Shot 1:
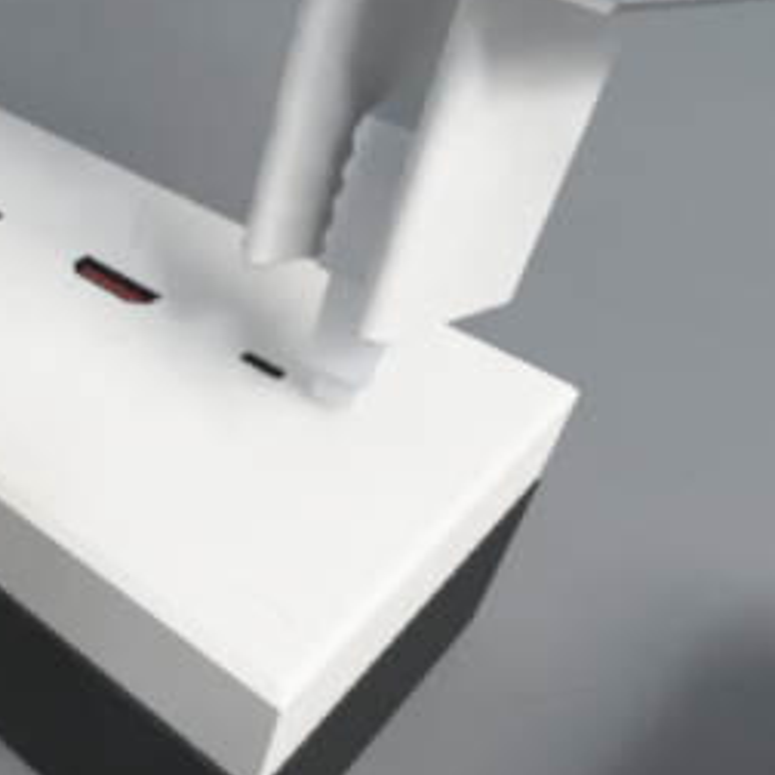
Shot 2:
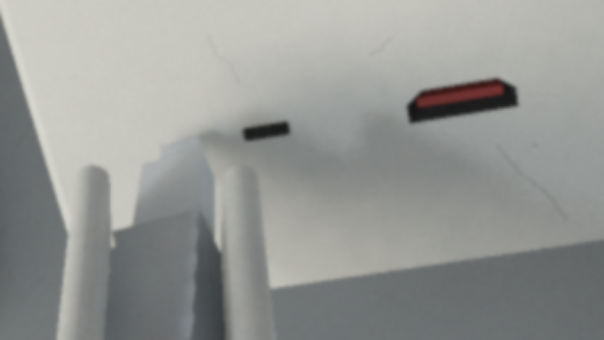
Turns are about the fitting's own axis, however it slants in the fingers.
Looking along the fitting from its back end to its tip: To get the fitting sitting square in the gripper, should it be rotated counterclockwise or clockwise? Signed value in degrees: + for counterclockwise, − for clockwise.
-22

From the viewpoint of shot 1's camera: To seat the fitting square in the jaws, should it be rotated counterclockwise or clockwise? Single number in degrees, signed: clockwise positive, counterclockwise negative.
22
